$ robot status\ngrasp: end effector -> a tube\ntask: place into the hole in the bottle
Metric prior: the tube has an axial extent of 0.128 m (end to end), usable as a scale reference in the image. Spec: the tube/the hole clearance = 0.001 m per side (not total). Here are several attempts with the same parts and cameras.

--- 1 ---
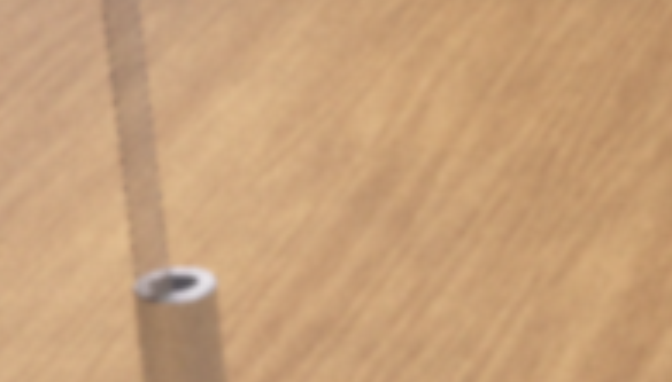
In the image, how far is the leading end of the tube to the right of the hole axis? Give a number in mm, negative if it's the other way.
-2.6

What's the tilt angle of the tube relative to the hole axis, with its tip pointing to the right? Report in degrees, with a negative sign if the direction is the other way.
1

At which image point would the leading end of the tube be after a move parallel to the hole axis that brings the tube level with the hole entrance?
(154, 293)

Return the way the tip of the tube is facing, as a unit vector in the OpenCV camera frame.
[0.17, 0.90, 0.41]

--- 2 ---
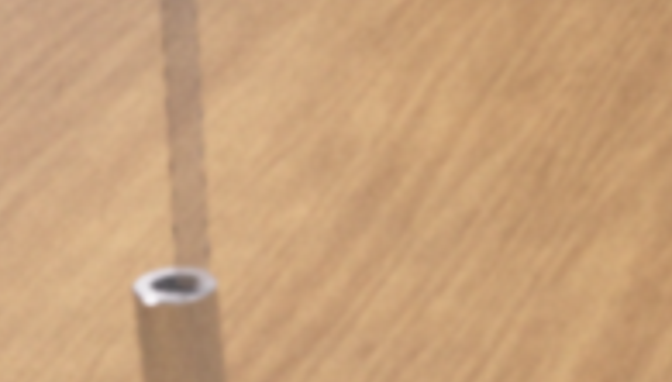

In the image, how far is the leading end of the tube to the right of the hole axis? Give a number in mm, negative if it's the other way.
2.4

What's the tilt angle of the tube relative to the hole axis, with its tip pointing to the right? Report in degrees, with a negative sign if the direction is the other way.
-3

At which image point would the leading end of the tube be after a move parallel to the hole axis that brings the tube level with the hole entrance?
(194, 287)

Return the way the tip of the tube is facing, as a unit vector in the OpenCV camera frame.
[0.11, 0.92, 0.37]

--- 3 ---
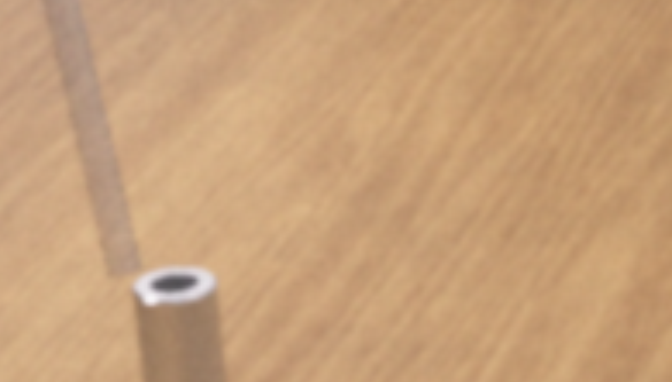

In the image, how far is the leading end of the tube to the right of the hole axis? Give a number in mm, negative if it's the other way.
-6.0

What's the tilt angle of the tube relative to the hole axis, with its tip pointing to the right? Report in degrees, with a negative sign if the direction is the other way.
7

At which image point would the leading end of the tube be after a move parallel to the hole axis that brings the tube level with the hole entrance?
(127, 290)

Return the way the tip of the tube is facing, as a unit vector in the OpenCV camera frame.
[0.25, 0.95, 0.18]

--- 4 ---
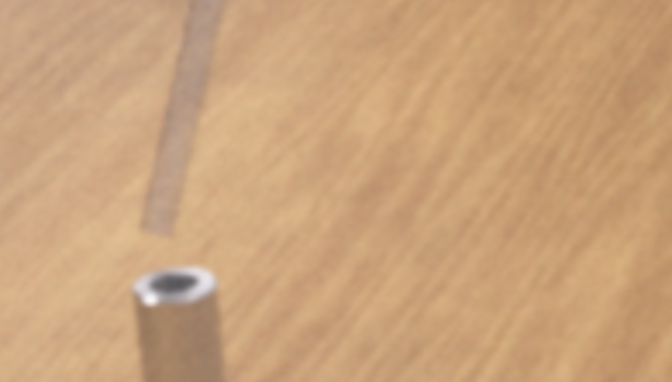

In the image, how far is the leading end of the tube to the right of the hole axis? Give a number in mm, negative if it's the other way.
-1.7

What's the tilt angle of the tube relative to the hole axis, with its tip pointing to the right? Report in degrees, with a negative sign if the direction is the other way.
-18

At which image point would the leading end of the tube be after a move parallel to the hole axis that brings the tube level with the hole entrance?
(158, 256)

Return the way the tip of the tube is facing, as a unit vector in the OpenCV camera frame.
[-0.21, 0.98, 0.04]

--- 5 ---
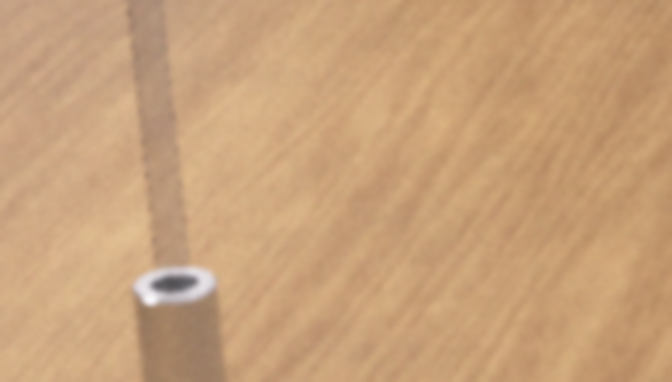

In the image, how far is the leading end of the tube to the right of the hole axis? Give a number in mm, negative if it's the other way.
0.0

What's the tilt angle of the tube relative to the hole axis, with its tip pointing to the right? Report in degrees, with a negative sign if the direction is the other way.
0

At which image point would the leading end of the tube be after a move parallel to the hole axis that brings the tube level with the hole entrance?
(174, 283)

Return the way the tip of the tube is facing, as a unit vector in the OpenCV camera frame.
[0.16, 0.91, 0.38]

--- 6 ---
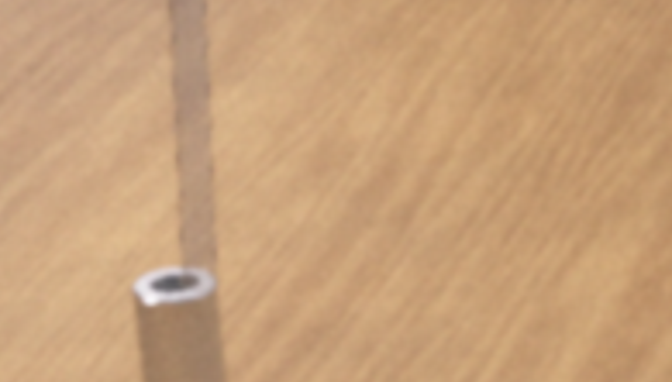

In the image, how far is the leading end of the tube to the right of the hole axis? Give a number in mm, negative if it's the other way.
3.1

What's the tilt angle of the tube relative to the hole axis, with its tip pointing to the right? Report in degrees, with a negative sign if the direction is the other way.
-3

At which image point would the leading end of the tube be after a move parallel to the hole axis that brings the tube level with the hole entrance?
(201, 303)

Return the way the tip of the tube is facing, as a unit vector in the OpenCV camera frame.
[0.09, 0.96, 0.28]
